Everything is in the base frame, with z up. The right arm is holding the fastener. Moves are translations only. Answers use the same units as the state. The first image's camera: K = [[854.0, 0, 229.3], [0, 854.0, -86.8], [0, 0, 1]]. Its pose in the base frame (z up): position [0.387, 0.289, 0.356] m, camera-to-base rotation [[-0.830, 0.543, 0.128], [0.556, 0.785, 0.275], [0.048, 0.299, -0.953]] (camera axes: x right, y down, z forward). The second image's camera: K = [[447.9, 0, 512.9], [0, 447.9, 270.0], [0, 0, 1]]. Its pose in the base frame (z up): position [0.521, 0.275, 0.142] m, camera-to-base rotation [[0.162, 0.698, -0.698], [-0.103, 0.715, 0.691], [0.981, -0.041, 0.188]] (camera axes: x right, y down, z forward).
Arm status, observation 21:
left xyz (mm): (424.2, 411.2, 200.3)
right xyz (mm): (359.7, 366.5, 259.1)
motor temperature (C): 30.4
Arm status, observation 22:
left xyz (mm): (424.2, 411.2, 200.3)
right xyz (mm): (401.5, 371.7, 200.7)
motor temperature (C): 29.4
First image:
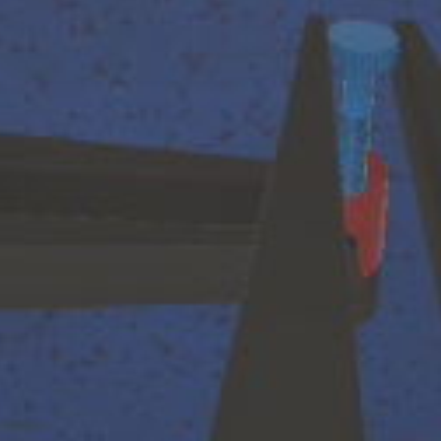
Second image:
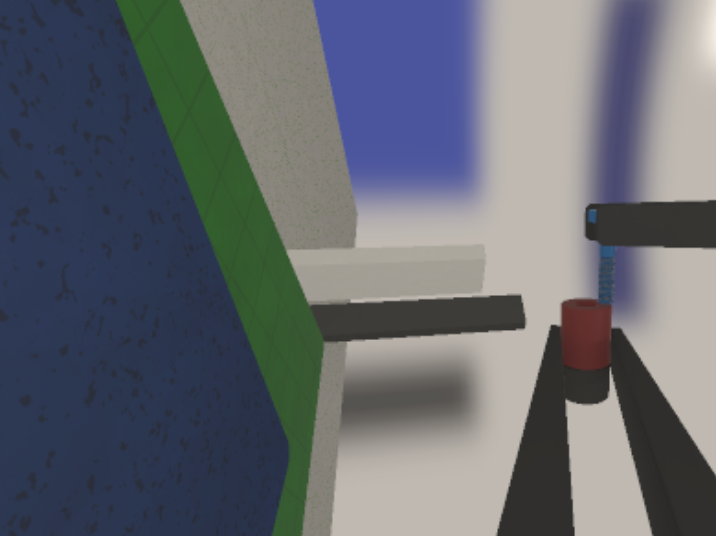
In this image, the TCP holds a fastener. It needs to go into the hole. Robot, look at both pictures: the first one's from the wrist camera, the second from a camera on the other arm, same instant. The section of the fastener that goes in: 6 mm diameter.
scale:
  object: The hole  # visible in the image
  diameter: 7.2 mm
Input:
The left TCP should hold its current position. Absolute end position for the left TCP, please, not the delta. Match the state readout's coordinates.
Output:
(424.2, 411.2, 200.3)
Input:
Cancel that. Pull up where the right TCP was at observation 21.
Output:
(359.7, 366.5, 259.1)
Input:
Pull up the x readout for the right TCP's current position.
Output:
401.5
